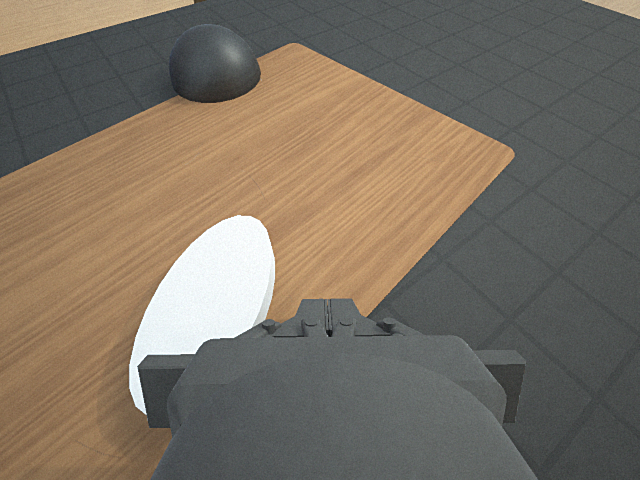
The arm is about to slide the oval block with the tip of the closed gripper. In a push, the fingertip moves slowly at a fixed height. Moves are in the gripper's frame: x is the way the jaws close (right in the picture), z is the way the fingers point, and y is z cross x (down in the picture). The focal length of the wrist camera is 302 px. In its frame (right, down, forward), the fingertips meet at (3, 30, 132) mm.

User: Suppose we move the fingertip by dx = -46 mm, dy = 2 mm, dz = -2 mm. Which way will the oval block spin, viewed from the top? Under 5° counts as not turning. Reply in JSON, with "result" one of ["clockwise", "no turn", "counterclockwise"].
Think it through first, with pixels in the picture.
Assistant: The push goes from (327, 309) to (221, 316).
In the picture, it goes mostly left.
The center of mass is at (213, 303).
The push's line passes below the center of mass.
Pushing left, below the center of mass, turns it clockwise.
Answer: {"result": "clockwise"}
